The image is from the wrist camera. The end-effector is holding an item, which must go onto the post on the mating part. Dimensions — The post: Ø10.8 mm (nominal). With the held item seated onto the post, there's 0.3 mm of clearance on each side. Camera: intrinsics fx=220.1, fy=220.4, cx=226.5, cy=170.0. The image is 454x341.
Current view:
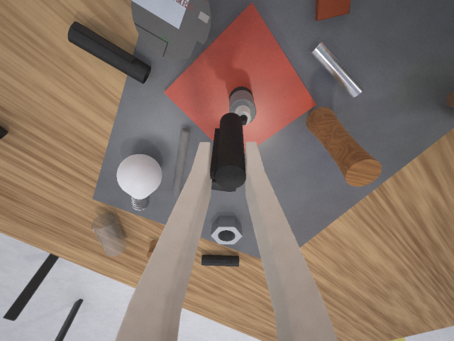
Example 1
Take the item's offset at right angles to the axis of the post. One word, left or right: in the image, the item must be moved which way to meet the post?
right

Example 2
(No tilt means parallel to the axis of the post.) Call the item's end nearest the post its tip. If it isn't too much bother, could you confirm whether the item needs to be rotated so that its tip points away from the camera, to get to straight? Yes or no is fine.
Yes

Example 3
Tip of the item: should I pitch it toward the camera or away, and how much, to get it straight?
Away, 3.7°
